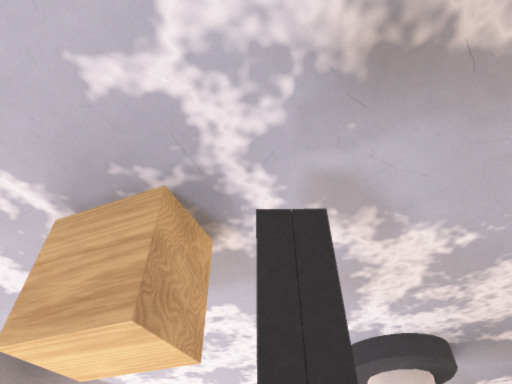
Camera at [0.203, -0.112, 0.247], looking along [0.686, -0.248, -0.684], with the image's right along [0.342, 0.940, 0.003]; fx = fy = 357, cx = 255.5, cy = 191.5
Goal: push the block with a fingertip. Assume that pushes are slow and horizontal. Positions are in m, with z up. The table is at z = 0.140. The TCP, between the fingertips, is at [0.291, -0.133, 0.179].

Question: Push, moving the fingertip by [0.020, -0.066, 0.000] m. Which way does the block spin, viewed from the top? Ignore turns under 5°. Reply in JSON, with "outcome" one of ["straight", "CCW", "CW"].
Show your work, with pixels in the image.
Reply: The push goes from [289, 228] to [144, 291].
In the image, it goes mostly left.
The center of mass is at [121, 285]. Projected to the push's height, it's at [116, 304].
The push's line passes through the center of mass.
Pushing left, through the center of mass, slides it with almost no turn.
Answer: {"outcome": "straight"}

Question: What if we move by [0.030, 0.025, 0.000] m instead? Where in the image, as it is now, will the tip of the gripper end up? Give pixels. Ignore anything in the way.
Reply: [379, 262]
